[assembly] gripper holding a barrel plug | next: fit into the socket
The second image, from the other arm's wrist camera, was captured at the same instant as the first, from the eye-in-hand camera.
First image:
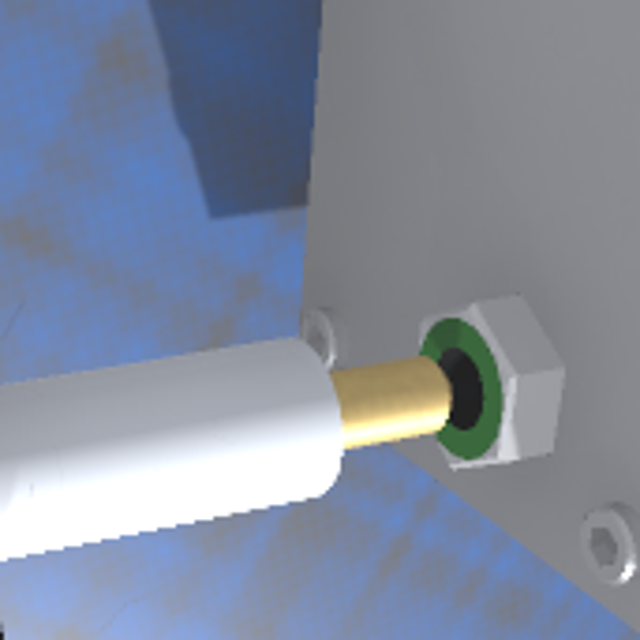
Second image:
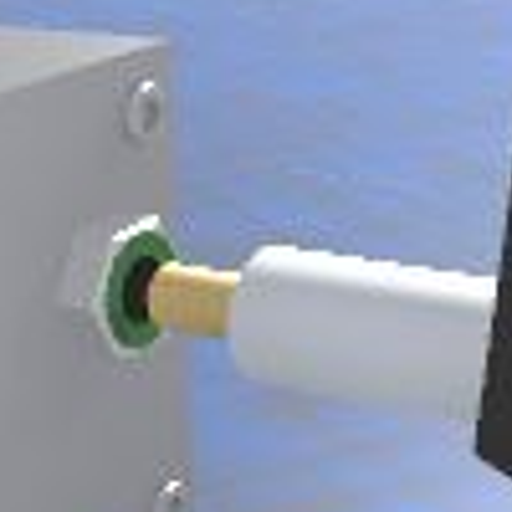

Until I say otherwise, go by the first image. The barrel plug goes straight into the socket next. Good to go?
Yes. It's lined up and straight, so guide it straight in.
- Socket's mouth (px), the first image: (458, 388)
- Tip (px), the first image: (436, 392)
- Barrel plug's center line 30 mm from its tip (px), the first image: (44, 464)
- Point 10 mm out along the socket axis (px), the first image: (336, 411)
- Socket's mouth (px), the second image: (142, 290)
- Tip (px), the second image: (159, 294)
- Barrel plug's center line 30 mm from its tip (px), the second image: (472, 350)
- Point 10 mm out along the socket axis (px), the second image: (238, 307)
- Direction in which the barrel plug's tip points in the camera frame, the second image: [-0.80, -0.13, 0.59]
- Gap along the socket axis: 2 mm
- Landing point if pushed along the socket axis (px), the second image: (142, 291)
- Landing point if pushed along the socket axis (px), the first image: (458, 388)
